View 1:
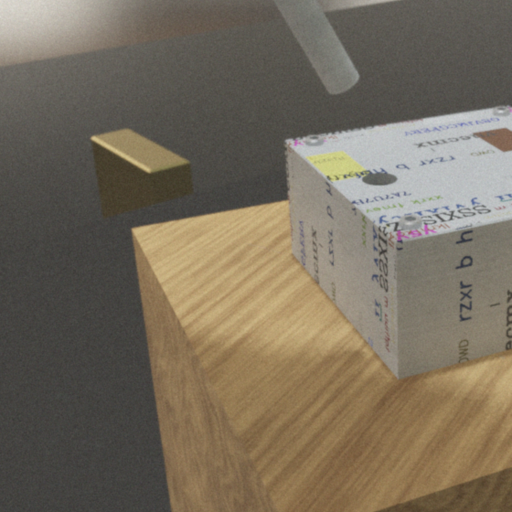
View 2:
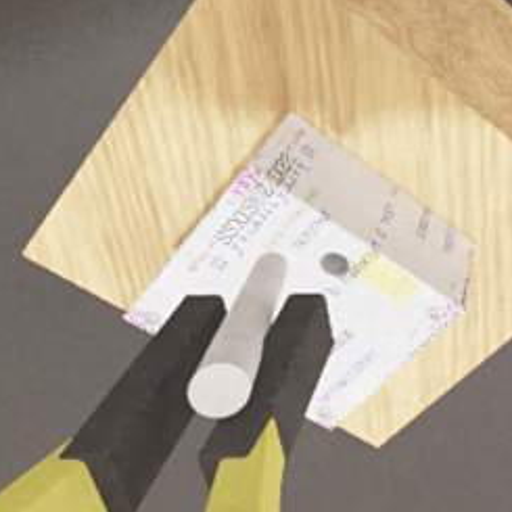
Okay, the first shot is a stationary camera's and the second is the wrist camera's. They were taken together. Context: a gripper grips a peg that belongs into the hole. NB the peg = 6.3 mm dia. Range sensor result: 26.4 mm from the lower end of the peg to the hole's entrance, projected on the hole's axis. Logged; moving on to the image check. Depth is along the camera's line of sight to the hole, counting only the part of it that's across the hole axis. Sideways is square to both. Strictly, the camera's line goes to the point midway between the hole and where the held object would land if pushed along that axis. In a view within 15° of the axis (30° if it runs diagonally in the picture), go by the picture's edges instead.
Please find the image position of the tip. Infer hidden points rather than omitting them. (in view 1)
[343, 83]
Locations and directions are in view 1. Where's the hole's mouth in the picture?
[379, 179]
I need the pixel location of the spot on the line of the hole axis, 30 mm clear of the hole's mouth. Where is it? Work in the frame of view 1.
[376, 38]
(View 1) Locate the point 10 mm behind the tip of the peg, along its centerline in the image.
[317, 38]
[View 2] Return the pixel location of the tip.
[271, 267]
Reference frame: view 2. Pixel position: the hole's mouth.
[334, 264]
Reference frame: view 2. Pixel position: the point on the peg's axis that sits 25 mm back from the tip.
[254, 306]
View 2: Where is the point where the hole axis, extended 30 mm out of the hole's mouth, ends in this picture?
[295, 355]
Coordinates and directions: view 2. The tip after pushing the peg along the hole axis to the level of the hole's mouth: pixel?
[312, 195]
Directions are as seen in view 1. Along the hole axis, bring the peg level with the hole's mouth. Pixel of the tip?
[348, 215]
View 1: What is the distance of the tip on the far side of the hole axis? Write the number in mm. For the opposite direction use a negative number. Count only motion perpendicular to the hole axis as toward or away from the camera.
-19.0
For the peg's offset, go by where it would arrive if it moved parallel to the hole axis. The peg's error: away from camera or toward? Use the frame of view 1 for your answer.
Toward the camera.
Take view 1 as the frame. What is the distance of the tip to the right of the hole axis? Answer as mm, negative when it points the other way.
-6.5
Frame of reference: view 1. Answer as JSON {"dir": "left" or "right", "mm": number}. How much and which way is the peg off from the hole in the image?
{"dir": "left", "mm": 6.5}
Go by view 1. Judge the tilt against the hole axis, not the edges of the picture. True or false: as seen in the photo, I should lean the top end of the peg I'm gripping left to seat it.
False
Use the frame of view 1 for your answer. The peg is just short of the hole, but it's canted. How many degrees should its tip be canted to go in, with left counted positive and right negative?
+25°
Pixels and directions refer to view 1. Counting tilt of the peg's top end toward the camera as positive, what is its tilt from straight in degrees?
14°
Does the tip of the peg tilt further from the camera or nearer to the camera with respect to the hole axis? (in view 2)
Further
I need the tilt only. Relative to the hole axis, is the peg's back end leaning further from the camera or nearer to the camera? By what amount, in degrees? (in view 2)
28° nearer
